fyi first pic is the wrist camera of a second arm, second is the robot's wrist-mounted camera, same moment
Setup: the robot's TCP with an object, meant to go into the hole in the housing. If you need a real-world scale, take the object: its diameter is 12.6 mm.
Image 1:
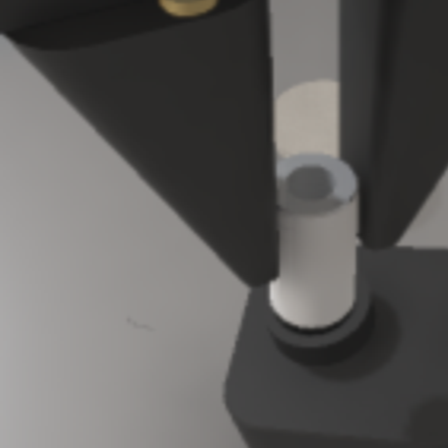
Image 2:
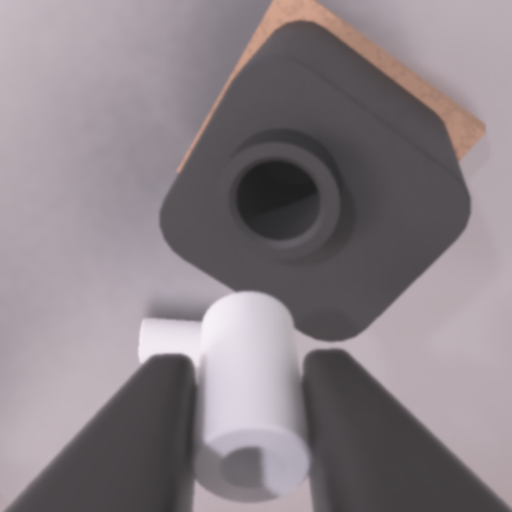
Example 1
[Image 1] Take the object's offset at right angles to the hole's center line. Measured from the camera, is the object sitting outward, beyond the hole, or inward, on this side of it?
Inward
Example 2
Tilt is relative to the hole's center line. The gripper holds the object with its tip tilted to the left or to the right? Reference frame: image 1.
The tip is tilted to the left.
